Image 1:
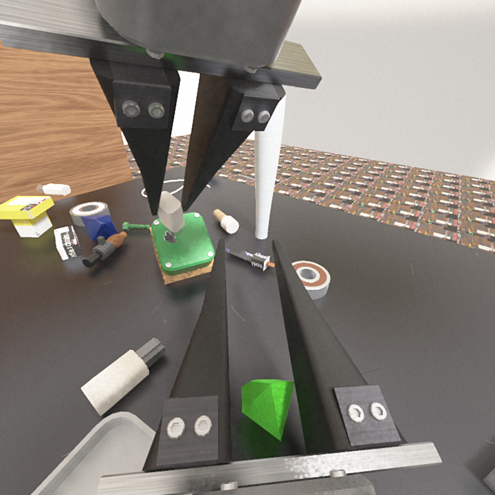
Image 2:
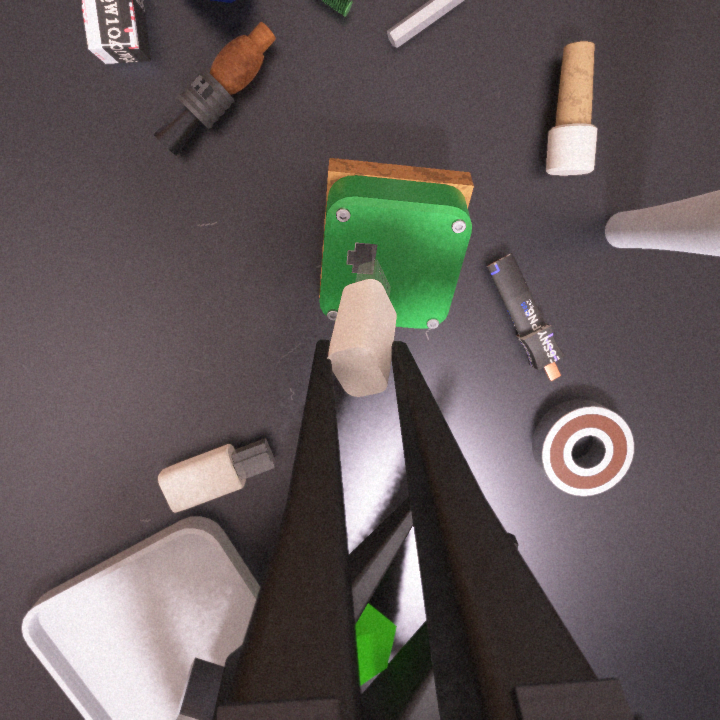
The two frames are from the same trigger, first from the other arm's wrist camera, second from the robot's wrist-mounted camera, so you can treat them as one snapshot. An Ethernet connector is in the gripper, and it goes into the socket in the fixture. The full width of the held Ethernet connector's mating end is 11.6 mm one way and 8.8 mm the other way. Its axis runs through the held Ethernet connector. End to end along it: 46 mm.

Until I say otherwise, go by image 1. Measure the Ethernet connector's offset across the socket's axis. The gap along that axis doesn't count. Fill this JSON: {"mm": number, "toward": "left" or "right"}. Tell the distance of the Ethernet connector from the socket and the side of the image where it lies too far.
{"mm": 3.2, "toward": "right"}

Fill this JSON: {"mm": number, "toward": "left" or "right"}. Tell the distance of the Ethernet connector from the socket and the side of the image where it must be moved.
{"mm": 3.2, "toward": "left"}

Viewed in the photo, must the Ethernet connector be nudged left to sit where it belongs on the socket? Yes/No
Yes

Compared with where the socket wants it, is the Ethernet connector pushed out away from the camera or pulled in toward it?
Pushed out

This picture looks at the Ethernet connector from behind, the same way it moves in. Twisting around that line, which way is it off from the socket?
Counterclockwise.

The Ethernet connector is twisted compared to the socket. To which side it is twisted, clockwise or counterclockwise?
Counterclockwise

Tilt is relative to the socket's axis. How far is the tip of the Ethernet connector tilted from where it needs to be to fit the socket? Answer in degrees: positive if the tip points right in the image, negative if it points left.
+7°
